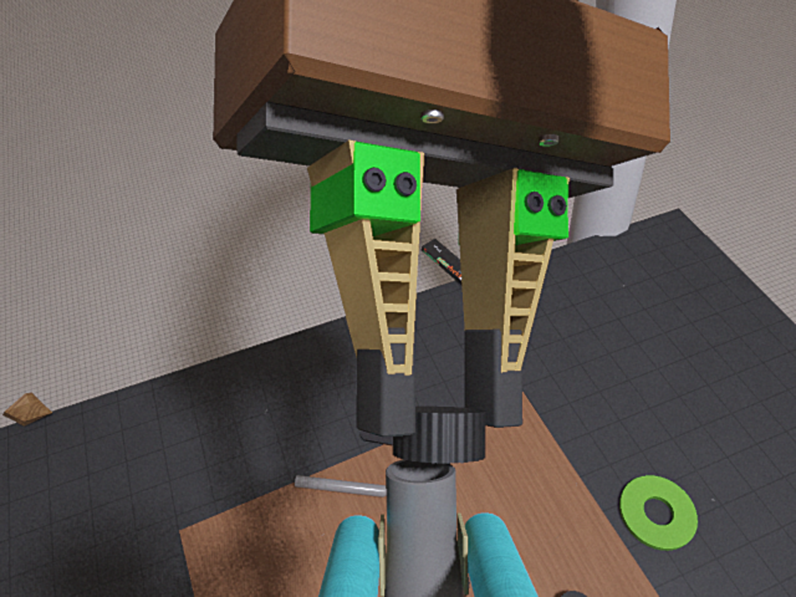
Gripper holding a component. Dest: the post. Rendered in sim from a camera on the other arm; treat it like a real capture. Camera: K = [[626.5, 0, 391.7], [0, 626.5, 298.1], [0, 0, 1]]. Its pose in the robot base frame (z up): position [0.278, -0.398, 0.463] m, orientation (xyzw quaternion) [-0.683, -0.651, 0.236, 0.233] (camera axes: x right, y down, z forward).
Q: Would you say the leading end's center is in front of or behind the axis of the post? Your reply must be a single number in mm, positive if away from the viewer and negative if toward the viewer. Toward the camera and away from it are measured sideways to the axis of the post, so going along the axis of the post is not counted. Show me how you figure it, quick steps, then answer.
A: Leading end at (438, 455), post at (420, 469)
Gap along the axis ≈ 2.7 mm
Pushed straight on, it lands at (438, 465)
Its miss has a component of 3.5 px away from the viewer
Scale that way ≈ 1.48 px/mm
Offset = 3.5 / 1.48 = 2.4 mm
So: +2.4

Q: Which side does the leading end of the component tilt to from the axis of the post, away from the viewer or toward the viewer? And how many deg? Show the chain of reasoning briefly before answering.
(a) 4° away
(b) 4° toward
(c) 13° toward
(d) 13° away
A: If it were straight, the component would be seen about 69° from end-on
It's seen about 82° from end-on
Its tail end leans 82 - 69 = 13° away from the viewer, so its leading end points toward the viewer
So: c

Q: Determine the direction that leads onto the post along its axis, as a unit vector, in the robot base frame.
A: [0.70, -0.02, -0.71]

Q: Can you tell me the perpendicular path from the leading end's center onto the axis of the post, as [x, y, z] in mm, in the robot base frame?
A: [1.4, -4.9, 1.5]

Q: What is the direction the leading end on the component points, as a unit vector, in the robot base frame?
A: [0.84, -0.06, -0.54]
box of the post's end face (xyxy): [385, 456, 455, 483]
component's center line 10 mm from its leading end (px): (439, 416)
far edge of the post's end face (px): (420, 456)
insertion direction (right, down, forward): [0.02, 0.99, 0.11]
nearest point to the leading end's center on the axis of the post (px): (420, 459)
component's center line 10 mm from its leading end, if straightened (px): (438, 418)
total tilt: 12°
